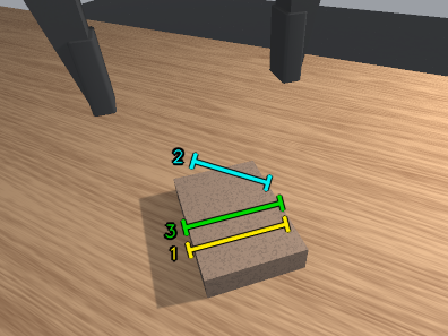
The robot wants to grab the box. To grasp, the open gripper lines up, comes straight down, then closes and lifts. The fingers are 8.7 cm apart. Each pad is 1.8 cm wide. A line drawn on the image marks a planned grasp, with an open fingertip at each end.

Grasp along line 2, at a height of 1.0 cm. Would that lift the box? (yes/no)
no
